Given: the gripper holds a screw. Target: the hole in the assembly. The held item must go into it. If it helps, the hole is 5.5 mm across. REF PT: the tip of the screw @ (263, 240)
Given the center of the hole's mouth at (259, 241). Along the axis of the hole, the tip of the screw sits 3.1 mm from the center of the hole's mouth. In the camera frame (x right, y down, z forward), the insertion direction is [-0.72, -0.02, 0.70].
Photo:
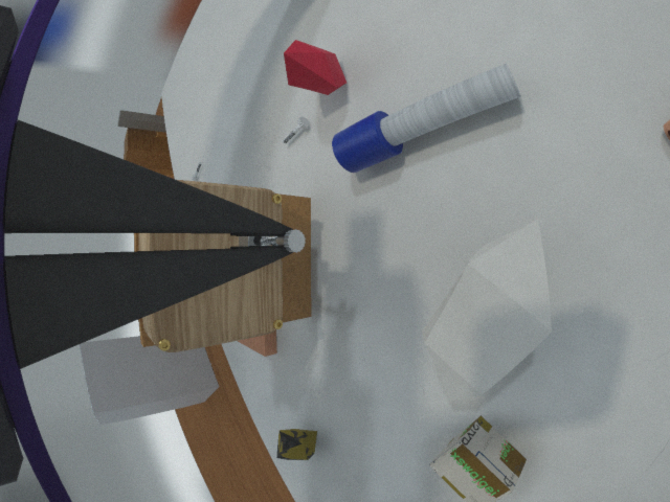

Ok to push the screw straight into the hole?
Yes. It's lined up and straight, so slide it straight in.

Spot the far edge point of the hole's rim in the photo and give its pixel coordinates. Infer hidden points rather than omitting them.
(264, 241)

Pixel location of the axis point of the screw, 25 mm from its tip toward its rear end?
(295, 241)

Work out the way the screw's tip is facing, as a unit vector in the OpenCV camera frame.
[-0.72, -0.03, 0.70]

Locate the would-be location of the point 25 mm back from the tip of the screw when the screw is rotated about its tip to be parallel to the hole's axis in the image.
(295, 240)

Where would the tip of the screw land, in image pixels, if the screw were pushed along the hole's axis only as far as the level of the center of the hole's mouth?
(260, 240)
